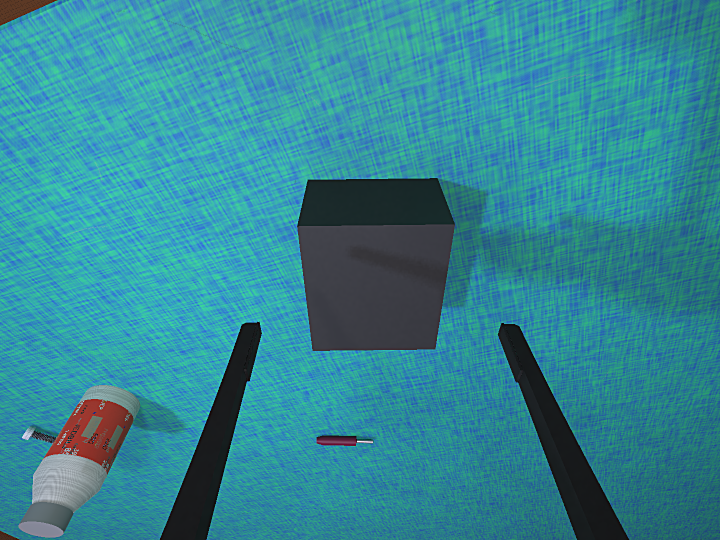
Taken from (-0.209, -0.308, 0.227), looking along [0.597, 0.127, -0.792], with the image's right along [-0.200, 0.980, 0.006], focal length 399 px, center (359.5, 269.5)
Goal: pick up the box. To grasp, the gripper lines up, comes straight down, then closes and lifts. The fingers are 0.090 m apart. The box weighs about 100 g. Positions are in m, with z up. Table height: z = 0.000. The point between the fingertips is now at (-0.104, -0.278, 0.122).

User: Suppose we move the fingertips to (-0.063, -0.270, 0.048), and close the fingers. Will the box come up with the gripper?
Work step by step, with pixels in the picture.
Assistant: Open fingertips: (294, 286) and (447, 288)
Their height above the table: 0.048 m
Way in: clear.
The fingers overlap it by 0.007 m from their tips.
Width at the pads: 0.079 m
Once gripped, the pads press on it head-on.
Weight: about 100 g
Center of mass: (373, 267), 0.003 m horizontally from the middle of where it's gripped
The pads can hold that.
Answer: Yes.

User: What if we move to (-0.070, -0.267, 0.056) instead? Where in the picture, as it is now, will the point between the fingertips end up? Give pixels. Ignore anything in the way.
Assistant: (380, 288)

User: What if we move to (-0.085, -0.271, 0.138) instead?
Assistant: (386, 396)

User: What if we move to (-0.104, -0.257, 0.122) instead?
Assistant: (432, 335)

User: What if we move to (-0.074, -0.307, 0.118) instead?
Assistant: (296, 362)
